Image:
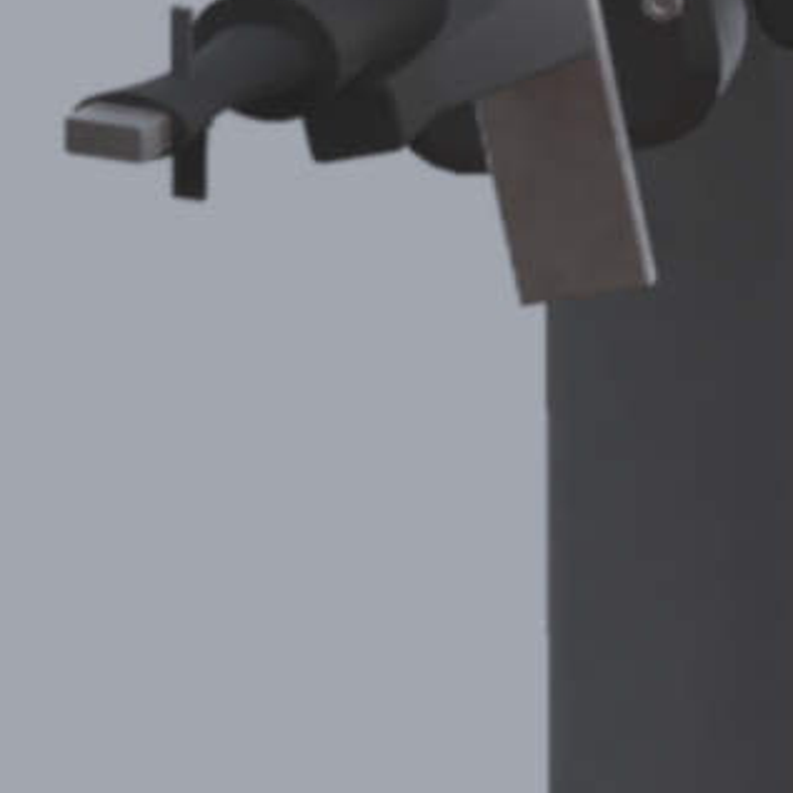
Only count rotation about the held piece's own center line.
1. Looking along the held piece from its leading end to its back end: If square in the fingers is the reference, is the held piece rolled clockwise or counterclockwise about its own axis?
Clockwise
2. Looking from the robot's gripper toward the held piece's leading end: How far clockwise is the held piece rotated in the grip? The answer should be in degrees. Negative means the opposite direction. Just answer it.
-16
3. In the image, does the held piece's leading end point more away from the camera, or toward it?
Toward
